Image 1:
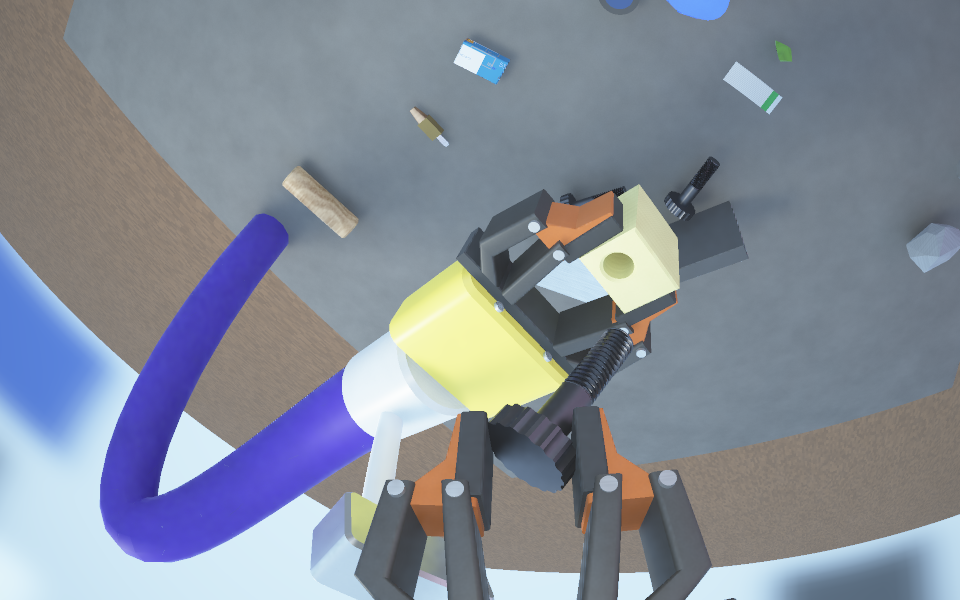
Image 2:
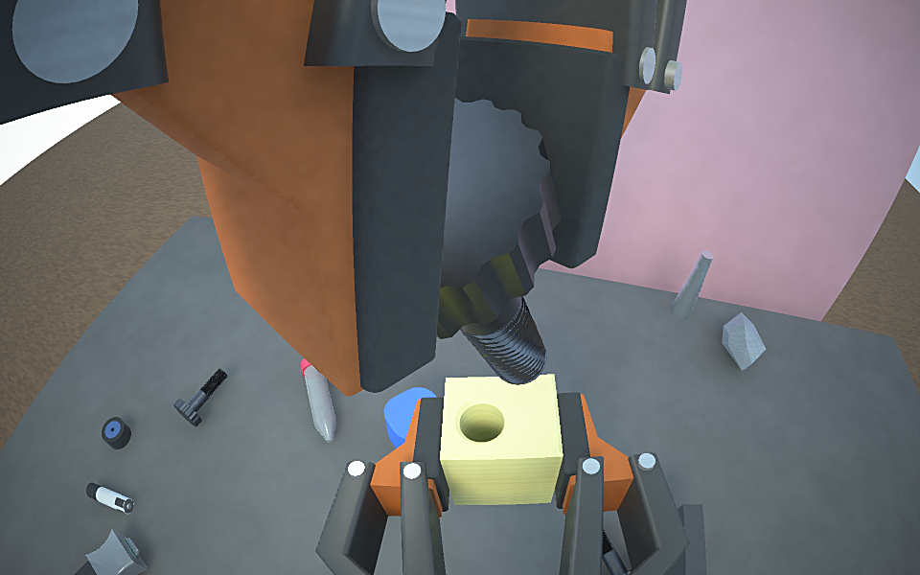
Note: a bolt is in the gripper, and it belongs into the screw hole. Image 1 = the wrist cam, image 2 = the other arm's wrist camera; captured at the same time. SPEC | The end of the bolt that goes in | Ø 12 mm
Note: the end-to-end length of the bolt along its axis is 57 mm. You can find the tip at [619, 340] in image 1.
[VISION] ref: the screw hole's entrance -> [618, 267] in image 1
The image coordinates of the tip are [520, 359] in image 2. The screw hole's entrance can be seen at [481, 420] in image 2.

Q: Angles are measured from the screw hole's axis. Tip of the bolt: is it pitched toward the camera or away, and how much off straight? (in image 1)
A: Toward, 2°
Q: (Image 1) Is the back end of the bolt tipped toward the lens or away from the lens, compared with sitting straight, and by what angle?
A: Away from the lens, 2°
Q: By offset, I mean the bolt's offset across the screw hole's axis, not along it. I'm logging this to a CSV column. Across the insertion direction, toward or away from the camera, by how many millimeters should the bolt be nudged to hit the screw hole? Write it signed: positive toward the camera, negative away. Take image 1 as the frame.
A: 9.1
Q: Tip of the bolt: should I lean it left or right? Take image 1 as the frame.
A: Left.
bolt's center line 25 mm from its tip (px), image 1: [582, 387]
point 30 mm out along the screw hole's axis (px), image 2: [474, 352]
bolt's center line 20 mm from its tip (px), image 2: [498, 322]
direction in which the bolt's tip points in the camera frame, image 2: [0.31, 0.46, 0.83]
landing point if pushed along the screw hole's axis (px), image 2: [518, 427]
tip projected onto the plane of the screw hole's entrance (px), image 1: [626, 287]
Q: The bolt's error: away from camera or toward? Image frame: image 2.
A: Toward the camera.
